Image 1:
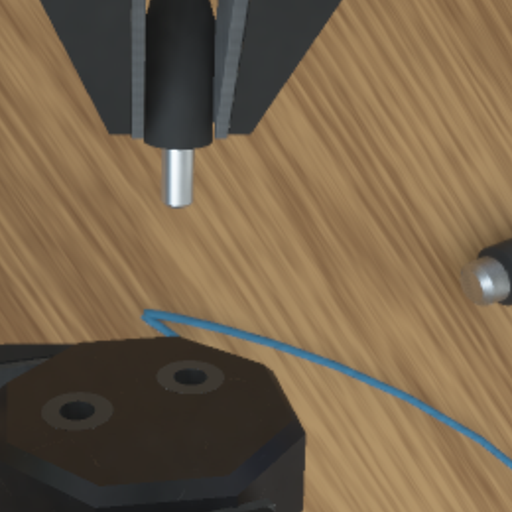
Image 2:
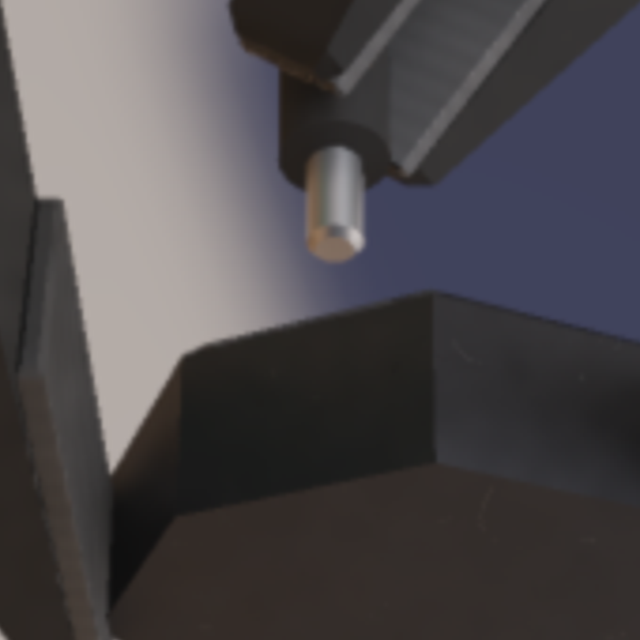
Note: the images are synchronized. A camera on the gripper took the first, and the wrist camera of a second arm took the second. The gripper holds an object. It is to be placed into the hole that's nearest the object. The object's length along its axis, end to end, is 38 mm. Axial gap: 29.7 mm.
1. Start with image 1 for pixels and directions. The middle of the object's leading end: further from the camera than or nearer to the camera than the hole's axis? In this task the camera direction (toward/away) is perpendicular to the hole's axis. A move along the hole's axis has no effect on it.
further
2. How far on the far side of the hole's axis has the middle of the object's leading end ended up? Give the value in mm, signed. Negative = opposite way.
3.8
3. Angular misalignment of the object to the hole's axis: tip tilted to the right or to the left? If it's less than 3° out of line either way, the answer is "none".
none
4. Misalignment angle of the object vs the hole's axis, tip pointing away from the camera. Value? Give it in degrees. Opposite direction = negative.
-1
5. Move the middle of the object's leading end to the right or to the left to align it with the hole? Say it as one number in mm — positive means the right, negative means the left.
2.2
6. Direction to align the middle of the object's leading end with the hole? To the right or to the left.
right
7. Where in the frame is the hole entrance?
[190, 377]
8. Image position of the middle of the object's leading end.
[177, 205]
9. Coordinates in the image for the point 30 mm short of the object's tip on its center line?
[179, 24]
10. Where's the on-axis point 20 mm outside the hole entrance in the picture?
[190, 268]
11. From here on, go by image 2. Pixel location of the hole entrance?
[383, 519]
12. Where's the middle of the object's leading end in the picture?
[335, 249]
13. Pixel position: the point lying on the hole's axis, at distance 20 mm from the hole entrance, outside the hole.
[381, 333]
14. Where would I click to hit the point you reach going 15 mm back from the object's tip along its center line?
[334, 128]
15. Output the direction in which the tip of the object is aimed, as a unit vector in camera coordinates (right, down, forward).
[0.01, 0.91, -0.41]
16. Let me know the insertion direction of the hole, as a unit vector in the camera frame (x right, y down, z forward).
[0.00, 0.92, -0.39]
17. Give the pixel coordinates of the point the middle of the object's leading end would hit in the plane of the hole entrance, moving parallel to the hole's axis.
[334, 519]
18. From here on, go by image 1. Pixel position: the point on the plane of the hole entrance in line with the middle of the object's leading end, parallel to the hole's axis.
[177, 366]
